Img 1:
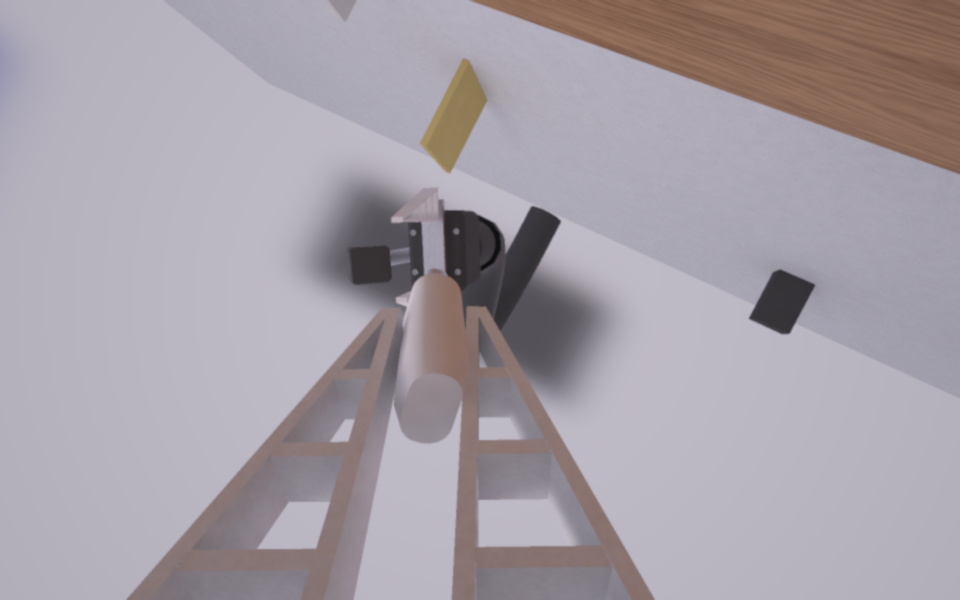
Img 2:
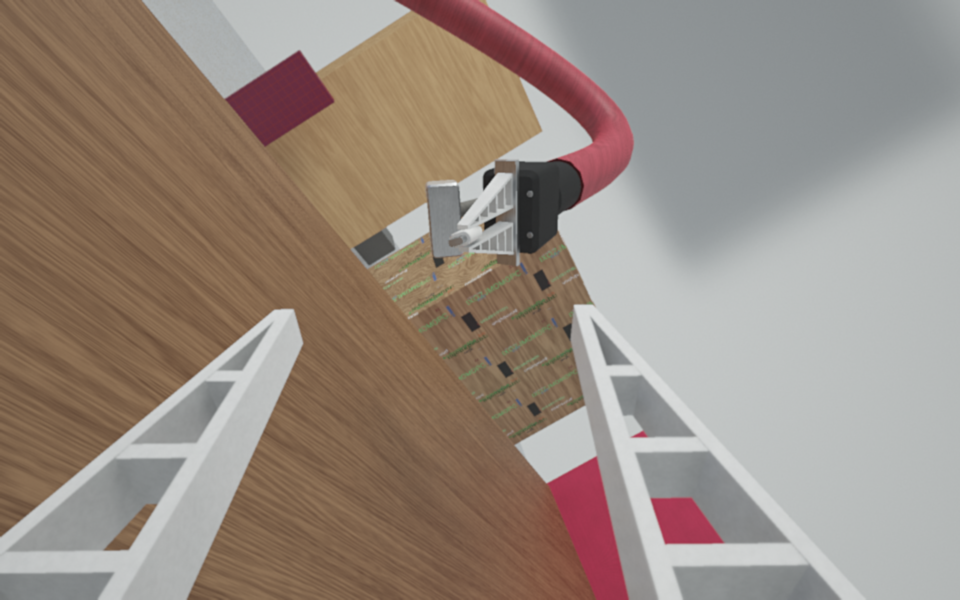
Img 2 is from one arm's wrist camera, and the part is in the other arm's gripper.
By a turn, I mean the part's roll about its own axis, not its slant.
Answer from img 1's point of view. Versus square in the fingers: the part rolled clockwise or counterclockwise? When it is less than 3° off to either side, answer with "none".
Clockwise
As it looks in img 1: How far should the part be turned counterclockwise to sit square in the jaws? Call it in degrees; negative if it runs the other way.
18
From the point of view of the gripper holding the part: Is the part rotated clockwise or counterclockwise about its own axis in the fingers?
Clockwise
